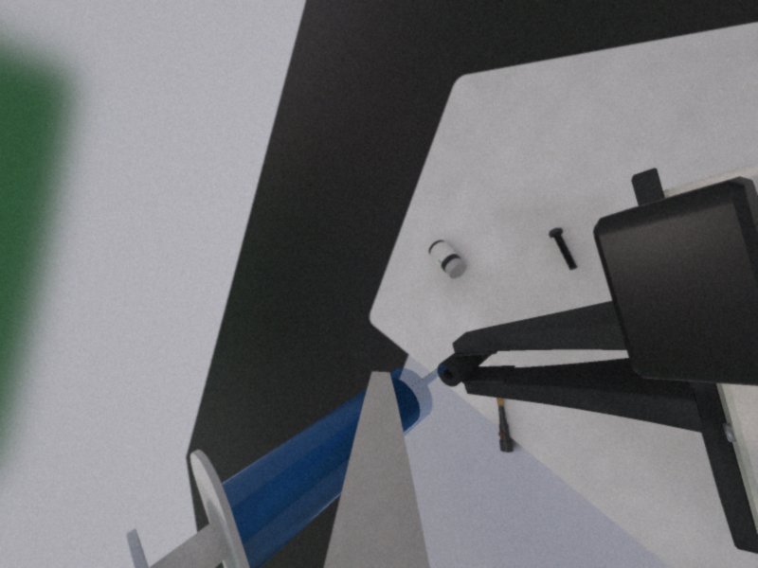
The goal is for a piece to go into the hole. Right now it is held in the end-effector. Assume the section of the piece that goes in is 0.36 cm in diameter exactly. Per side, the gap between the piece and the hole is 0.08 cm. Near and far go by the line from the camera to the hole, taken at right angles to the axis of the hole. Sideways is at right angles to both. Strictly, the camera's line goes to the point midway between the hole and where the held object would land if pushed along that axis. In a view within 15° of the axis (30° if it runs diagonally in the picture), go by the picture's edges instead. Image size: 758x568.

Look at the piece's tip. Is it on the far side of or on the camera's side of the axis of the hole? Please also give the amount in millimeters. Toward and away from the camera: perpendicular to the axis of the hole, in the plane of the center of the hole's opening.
camera's side, 7.2 mm

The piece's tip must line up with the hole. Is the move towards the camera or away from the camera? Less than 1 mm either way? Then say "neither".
away

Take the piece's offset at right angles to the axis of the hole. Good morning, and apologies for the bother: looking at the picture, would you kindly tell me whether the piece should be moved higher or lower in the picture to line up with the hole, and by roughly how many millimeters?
Lower, by 3.7 mm

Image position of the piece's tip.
[443, 367]

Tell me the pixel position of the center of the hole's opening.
[448, 374]

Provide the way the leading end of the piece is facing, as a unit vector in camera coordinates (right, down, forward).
[0.68, -0.23, 0.69]

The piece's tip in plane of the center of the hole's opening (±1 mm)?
no

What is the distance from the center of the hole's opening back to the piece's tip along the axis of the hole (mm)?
7.1 mm

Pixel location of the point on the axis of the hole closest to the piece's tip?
[439, 381]

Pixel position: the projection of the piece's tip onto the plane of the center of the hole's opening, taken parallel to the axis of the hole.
[451, 361]

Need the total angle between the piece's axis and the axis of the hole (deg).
0°
